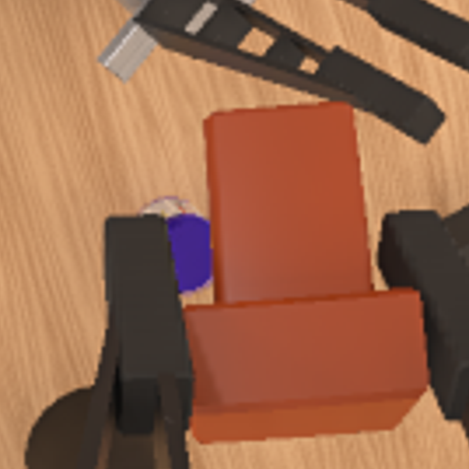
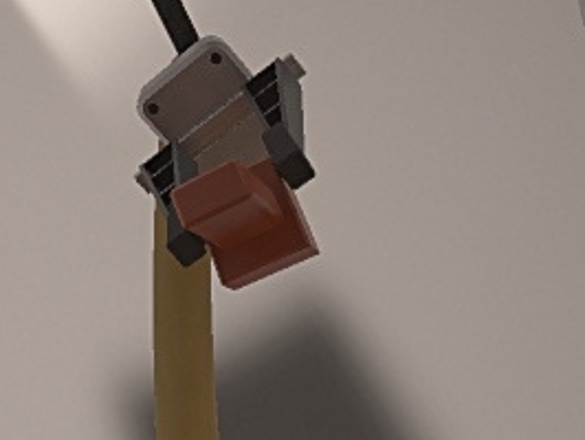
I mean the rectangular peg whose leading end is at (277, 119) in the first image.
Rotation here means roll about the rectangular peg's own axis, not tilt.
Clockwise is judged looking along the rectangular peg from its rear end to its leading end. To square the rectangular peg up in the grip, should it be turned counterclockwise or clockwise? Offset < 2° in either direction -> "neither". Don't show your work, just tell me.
Clockwise
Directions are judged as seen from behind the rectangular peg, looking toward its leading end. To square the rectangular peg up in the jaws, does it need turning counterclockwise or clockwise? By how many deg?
Clockwise, 10.3°
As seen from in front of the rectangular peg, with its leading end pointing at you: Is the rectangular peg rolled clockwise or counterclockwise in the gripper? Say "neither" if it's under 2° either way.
Clockwise
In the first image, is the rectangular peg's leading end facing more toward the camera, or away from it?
Away
